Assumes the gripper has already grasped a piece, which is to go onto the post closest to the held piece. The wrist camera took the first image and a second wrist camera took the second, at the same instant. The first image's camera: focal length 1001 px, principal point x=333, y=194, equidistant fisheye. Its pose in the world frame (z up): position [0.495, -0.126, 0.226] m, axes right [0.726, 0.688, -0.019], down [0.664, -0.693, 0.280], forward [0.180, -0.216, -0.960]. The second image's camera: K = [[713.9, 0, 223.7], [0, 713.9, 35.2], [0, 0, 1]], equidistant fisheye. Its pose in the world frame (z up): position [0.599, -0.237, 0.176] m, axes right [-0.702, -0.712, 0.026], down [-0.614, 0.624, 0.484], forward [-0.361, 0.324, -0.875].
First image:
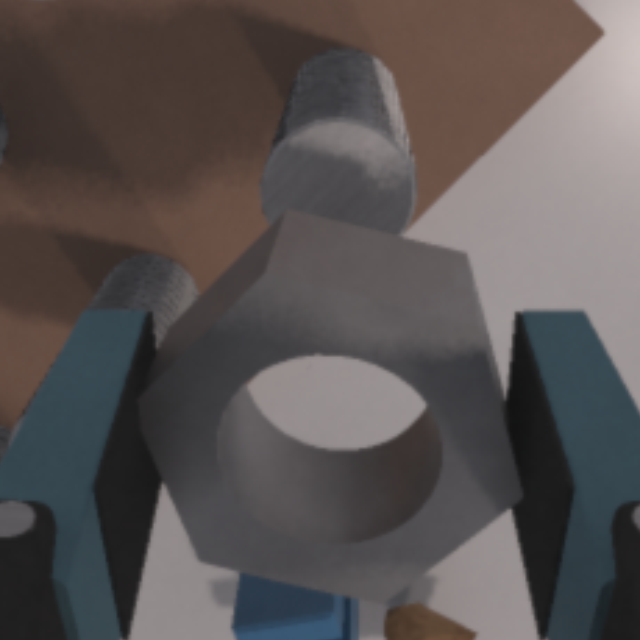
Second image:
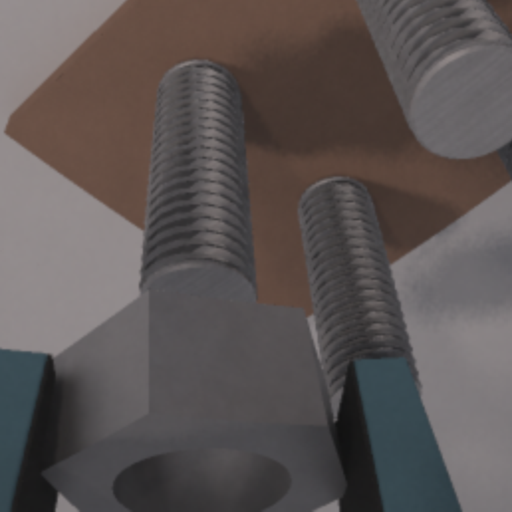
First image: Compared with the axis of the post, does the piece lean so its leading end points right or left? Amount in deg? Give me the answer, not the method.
Right, 3 deg

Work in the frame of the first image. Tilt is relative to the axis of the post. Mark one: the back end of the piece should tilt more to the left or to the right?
right

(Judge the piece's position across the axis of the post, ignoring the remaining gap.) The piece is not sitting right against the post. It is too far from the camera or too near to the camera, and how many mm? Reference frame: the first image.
Too far from the camera, by 15 mm.

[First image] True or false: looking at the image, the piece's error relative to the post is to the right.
True

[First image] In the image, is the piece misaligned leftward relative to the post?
No

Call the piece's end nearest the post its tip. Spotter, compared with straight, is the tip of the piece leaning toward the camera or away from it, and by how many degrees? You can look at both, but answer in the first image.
Toward the camera, 2°

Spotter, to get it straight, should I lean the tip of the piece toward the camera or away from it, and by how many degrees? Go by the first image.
Away from the camera, 2°
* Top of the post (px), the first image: x=338, y=194
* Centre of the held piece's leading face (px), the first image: x=340, y=368
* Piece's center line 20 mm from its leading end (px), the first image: x=329, y=453
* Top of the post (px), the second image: x=198, y=304
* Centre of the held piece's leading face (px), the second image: x=195, y=376
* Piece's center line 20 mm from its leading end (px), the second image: x=202, y=487
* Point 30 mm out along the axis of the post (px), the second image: x=198, y=435
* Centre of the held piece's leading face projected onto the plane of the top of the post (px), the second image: x=195, y=253
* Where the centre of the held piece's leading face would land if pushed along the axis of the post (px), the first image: x=342, y=288

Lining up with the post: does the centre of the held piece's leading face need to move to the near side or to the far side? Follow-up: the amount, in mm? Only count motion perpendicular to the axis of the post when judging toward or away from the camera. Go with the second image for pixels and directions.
Far side, 15 mm

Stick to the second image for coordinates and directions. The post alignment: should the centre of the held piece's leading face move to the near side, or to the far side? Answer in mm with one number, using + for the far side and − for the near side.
15
